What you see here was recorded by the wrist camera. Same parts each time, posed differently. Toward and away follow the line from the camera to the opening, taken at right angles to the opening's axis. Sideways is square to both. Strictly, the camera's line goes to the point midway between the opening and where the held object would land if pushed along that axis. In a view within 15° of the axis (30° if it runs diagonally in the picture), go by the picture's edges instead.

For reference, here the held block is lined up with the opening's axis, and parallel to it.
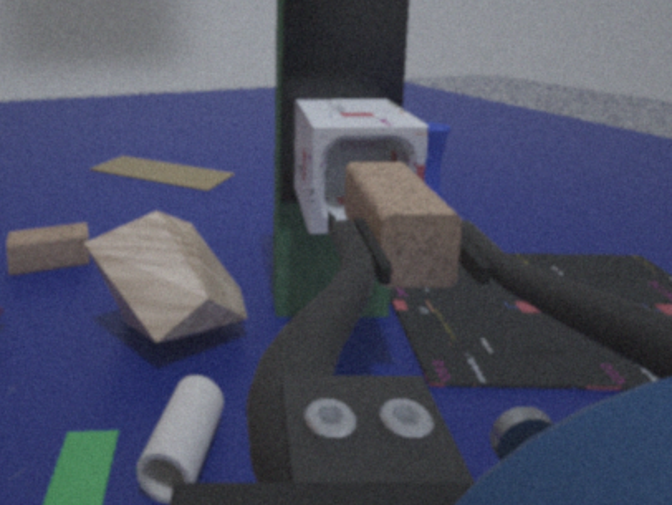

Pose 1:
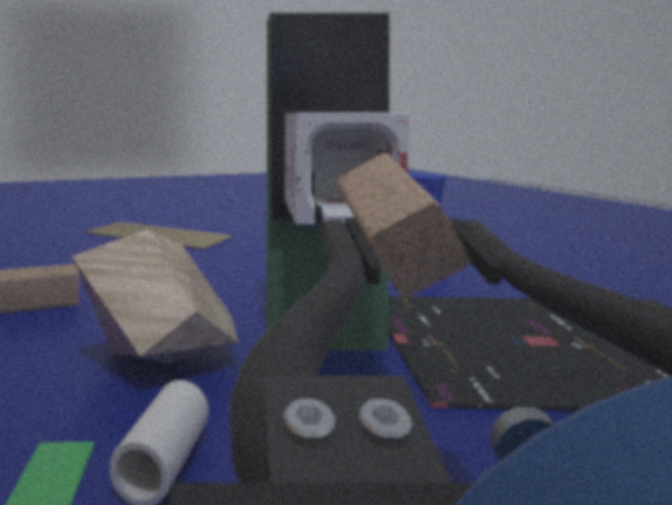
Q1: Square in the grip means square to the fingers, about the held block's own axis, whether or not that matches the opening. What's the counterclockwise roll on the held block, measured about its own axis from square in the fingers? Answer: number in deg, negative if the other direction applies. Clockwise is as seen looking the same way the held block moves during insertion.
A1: 31
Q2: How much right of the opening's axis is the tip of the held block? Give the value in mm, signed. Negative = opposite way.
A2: 4.0
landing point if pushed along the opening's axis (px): (365, 185)

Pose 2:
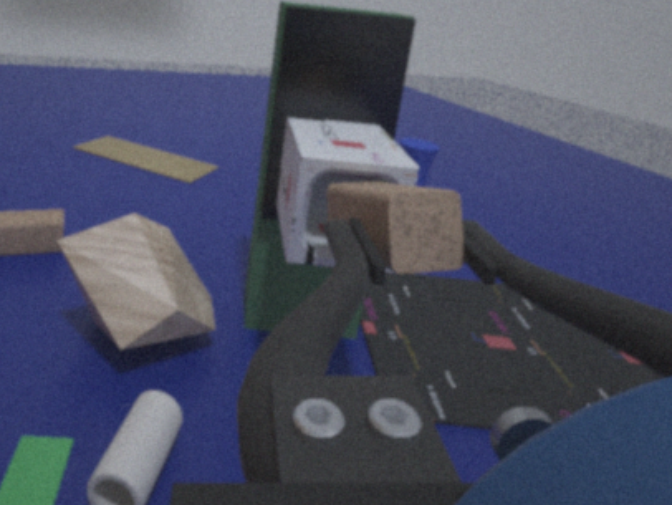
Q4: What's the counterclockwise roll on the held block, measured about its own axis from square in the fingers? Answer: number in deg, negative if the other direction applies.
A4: 2
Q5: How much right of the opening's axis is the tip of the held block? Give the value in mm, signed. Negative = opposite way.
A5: 1.7
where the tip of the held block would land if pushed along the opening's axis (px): (353, 207)

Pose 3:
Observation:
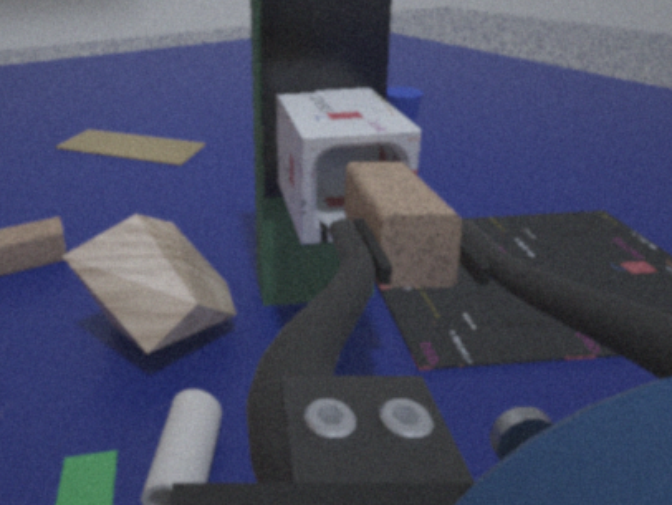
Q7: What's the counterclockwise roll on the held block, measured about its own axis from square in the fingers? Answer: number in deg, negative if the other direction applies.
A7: 0
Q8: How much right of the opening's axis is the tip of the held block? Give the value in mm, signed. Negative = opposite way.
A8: 3.2
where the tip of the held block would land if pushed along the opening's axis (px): (371, 186)

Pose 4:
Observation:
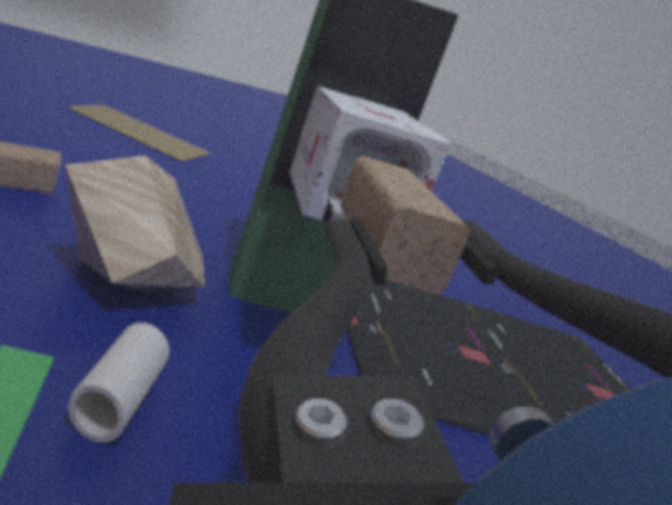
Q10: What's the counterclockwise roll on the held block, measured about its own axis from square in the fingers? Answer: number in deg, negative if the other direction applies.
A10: -17
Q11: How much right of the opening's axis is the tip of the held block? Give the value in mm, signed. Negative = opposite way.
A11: -1.8
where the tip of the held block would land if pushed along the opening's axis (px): (370, 183)

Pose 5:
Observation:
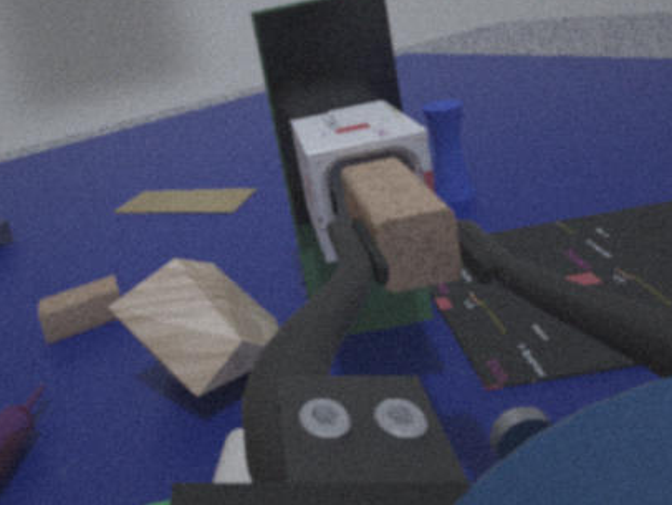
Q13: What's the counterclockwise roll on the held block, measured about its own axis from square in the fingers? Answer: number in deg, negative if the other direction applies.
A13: 12
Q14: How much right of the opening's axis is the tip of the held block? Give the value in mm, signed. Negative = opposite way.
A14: -0.5
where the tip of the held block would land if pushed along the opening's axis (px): (374, 190)

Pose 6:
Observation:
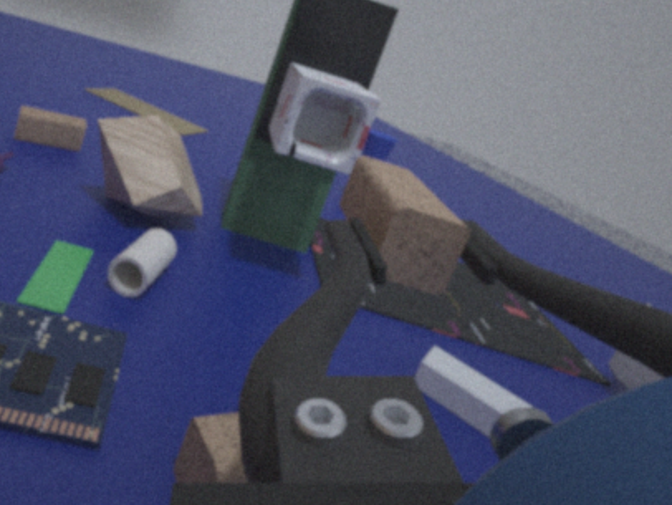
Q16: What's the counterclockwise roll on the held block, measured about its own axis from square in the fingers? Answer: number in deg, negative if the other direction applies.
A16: -18
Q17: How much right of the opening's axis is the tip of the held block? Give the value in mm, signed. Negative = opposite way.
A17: 2.4
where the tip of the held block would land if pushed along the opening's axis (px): (333, 133)

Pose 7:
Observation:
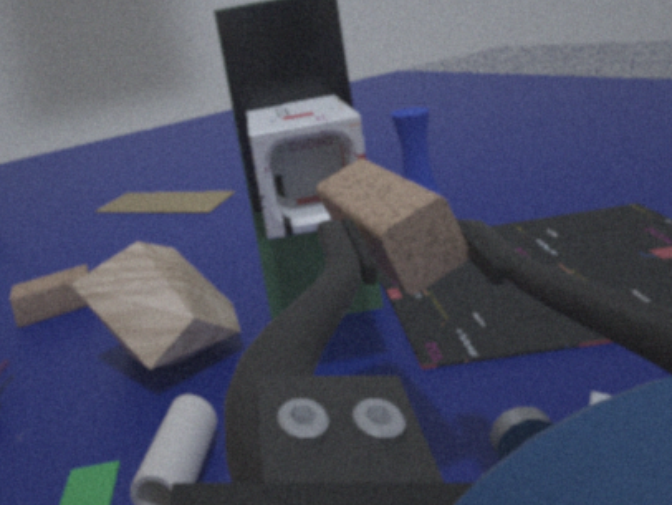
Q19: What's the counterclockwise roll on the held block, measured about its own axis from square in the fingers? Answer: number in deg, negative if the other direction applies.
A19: 28
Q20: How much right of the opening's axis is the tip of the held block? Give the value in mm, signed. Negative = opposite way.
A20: 7.3
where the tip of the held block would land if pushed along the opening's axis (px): (342, 182)
